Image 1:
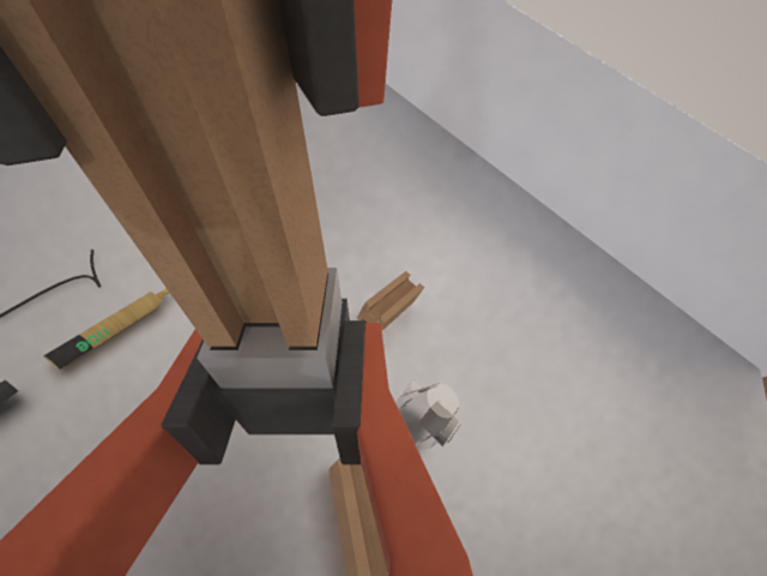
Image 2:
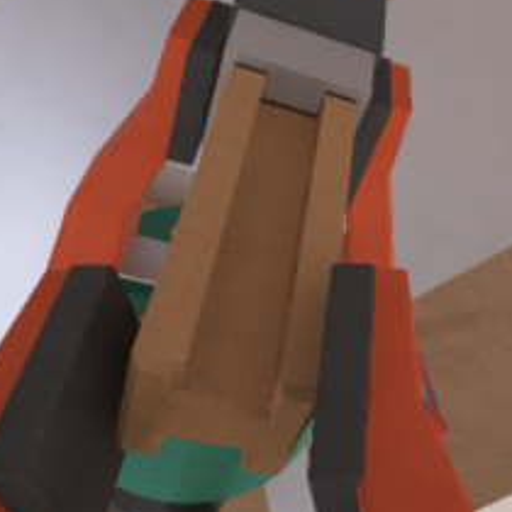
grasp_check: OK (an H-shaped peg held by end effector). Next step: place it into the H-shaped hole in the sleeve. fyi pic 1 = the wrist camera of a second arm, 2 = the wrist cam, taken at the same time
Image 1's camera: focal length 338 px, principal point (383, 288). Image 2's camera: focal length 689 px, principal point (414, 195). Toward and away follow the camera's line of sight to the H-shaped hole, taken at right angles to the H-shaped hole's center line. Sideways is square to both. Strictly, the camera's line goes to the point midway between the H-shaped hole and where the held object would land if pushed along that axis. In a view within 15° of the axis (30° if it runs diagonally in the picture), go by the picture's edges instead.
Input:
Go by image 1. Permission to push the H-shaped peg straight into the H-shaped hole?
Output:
Yes. It's lined up and straight, so slide it straight in.

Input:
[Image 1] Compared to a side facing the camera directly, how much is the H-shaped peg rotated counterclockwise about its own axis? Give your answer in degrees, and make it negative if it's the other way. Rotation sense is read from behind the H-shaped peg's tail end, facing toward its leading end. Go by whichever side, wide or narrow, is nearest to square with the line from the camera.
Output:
-27

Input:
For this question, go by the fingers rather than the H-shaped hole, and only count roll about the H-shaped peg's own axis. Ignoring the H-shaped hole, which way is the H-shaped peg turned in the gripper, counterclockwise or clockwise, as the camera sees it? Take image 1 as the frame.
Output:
It's turned clockwise in the gripper.

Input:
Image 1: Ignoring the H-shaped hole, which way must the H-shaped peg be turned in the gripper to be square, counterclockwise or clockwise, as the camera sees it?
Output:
It must be turned counterclockwise in the gripper.

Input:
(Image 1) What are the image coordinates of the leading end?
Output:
(274, 307)

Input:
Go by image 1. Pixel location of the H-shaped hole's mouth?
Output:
(274, 307)

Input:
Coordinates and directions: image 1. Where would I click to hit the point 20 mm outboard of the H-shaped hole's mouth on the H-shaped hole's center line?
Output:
(251, 246)

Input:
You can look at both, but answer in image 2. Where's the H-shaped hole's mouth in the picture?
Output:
(281, 128)

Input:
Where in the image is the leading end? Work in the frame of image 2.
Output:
(281, 128)

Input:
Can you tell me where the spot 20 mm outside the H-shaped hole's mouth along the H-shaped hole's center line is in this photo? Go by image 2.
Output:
(265, 197)

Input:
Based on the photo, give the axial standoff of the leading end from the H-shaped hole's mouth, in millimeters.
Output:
0 mm

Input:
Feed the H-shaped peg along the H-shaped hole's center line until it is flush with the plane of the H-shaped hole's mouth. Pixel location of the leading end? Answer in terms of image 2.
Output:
(281, 127)

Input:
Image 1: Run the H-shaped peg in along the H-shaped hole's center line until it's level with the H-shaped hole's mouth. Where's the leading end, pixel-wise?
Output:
(274, 307)
